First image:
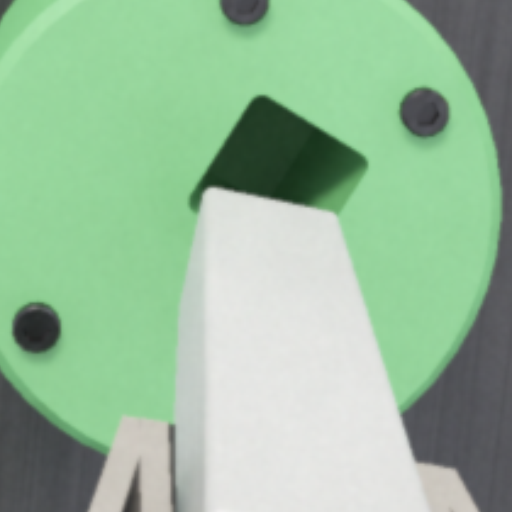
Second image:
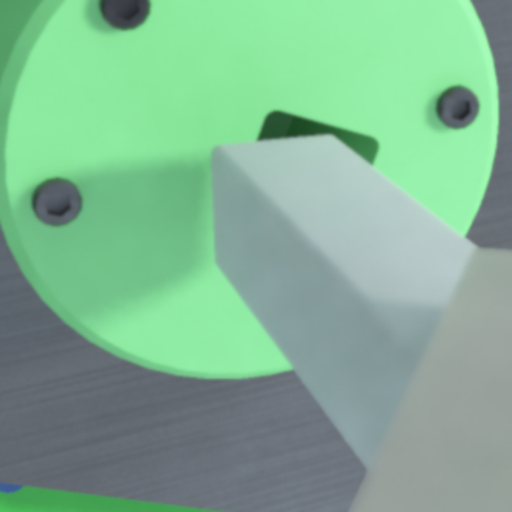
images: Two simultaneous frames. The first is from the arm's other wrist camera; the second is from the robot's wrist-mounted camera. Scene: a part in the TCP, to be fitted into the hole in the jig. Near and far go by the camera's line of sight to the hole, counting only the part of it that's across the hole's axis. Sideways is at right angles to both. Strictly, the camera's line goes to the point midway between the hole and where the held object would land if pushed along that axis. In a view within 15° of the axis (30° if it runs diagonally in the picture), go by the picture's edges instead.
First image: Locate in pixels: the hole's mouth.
x=278, y=183

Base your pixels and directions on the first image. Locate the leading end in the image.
x=257, y=263

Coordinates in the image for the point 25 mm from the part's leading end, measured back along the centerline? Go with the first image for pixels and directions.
x=265, y=330

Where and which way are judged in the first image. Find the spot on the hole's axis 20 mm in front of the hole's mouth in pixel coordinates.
x=301, y=225

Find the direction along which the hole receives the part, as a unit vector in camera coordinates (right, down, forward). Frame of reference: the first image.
[-0.06, -0.11, 0.99]

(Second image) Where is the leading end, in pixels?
x=274, y=199

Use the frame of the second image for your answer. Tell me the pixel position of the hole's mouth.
x=304, y=181

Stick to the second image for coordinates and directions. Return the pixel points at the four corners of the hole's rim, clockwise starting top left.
x=268, y=106, x=383, y=139, x=339, y=252, x=224, y=225

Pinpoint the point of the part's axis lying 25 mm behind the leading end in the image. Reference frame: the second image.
x=330, y=257

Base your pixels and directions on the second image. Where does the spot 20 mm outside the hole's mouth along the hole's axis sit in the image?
x=350, y=234

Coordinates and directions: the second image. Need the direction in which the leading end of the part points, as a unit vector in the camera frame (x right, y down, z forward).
[-0.41, -0.25, 0.88]

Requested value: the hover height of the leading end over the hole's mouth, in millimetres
11

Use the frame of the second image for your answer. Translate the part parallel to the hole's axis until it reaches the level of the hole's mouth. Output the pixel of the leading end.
x=251, y=170

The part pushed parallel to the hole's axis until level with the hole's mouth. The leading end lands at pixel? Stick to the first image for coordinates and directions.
x=247, y=237

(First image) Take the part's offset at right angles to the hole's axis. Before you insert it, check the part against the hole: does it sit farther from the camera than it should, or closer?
Farther

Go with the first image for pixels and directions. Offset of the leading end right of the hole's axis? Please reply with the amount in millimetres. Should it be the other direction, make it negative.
-7

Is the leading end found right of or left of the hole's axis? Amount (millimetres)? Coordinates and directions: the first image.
7 mm left

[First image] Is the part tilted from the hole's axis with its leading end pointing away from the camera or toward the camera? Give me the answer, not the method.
away

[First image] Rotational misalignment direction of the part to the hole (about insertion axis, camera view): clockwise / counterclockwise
counterclockwise

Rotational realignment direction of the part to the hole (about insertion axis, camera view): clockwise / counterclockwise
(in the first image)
clockwise

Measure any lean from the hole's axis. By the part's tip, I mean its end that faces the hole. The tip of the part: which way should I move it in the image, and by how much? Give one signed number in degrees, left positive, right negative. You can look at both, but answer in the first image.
4°

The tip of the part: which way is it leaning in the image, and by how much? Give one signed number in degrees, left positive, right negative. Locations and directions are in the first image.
-4°

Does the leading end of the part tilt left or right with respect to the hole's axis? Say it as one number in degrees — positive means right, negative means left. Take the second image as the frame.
0
